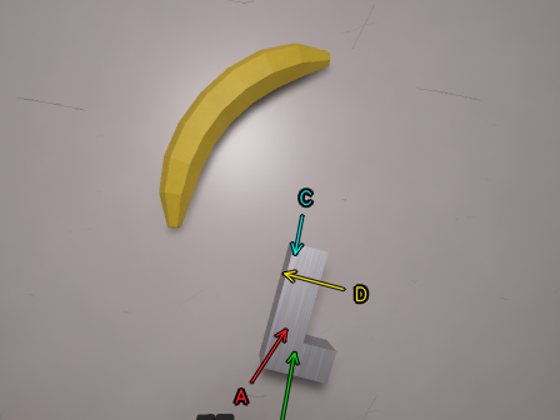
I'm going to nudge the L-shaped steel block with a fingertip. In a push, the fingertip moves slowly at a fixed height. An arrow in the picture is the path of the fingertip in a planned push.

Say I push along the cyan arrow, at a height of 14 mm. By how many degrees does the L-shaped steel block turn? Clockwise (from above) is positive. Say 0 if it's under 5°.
0
